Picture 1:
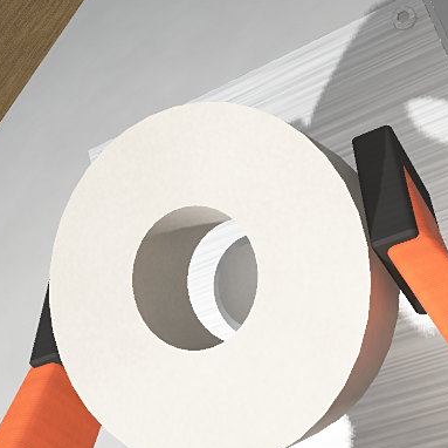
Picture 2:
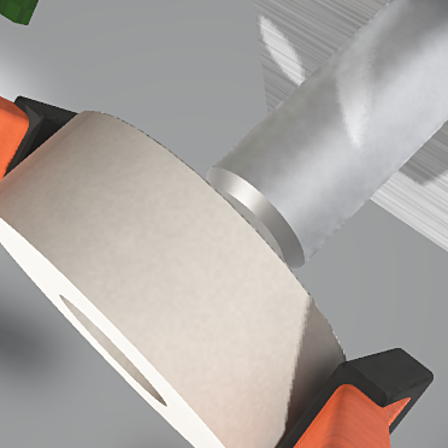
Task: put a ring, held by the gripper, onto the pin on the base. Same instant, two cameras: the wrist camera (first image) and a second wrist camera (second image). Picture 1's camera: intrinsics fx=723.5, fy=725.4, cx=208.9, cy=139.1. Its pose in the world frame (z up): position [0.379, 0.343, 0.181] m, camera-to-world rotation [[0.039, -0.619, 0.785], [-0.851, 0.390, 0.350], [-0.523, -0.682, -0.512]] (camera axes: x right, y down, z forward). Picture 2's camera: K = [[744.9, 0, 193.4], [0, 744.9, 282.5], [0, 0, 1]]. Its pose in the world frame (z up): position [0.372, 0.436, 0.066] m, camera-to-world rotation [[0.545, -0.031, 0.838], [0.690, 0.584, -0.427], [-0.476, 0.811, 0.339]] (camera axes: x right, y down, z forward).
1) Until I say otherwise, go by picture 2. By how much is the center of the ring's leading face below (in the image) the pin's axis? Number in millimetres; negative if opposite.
-0.4
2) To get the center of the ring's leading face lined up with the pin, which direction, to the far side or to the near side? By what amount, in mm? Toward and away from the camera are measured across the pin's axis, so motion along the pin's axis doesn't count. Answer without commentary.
0.7 mm to the near side
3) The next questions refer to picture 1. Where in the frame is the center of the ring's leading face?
(242, 280)
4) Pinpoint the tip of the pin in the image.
(256, 285)
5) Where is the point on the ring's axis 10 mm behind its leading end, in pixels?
(216, 278)
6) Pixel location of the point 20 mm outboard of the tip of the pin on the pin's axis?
(205, 281)
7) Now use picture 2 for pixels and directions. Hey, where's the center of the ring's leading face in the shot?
(205, 261)
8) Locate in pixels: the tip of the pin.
(244, 228)
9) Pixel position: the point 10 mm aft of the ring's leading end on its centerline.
(155, 310)
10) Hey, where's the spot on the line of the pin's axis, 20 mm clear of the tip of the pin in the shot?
(143, 325)
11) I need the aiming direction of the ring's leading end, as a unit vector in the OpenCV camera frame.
[0.70, -0.68, 0.21]
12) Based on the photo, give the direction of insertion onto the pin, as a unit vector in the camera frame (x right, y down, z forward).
[0.70, -0.68, 0.20]
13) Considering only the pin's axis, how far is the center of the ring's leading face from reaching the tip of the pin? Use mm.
7.3 mm
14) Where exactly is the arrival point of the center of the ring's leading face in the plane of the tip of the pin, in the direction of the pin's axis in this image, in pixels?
(241, 227)
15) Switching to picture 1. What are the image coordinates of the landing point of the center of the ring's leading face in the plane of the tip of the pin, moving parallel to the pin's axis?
(258, 281)
